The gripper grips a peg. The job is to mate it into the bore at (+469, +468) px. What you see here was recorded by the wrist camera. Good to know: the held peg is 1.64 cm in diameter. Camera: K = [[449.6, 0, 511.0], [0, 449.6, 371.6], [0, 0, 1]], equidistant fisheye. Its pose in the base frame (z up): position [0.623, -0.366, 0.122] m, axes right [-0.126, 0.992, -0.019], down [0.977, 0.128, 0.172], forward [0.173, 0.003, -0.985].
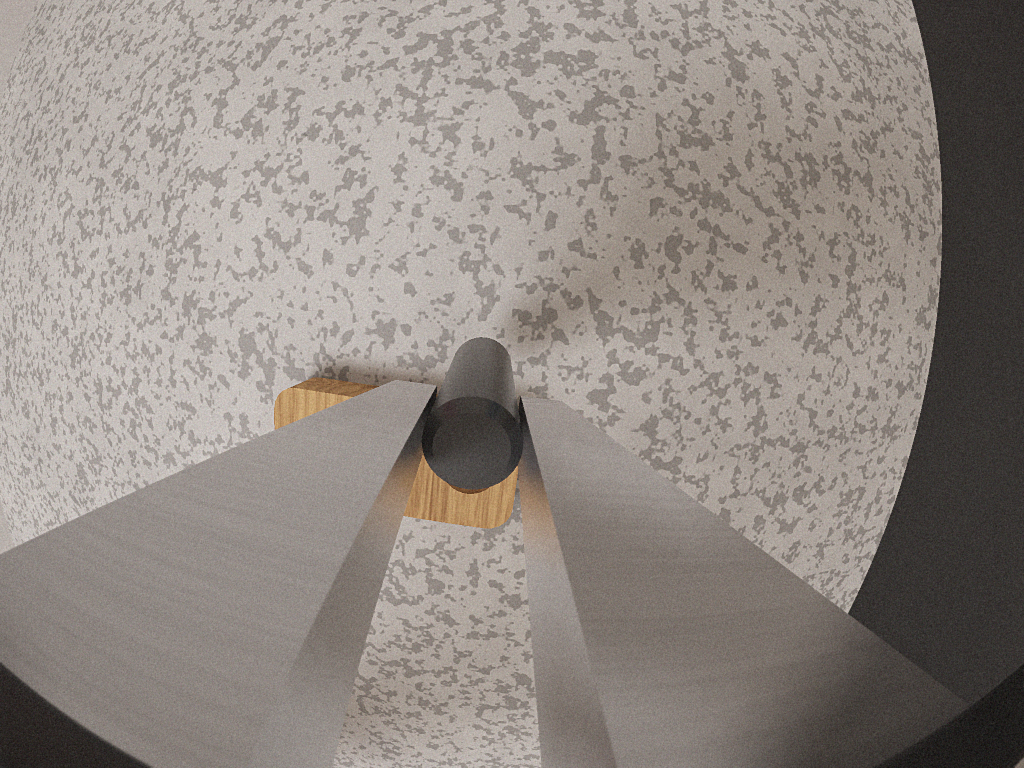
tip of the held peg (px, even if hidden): (482, 364)
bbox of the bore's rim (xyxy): [440, 440, 498, 493]
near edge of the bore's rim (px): (478, 442)
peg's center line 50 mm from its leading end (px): (474, 429)
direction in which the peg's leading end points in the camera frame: [-0.03, -0.24, 0.97]
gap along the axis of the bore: 5 mm
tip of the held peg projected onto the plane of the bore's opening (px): (483, 362)
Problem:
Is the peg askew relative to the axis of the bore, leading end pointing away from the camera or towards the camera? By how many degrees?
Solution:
towards, 3°
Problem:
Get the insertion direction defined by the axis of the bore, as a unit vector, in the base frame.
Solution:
[0.00, 0.00, -1.00]
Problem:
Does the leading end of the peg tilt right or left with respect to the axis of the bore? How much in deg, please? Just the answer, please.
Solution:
left, 4°
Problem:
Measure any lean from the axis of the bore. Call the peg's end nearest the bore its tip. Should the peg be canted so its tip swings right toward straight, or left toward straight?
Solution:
Right
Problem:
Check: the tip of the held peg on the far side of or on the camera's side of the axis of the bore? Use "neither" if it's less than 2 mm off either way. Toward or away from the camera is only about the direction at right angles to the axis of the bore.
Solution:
camera's side
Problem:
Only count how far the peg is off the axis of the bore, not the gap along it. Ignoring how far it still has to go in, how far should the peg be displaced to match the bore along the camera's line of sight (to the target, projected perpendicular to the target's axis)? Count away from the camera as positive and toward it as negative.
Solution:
+33 mm
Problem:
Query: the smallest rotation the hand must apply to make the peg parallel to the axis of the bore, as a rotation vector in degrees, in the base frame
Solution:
[4, -4, 0]
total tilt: 5°
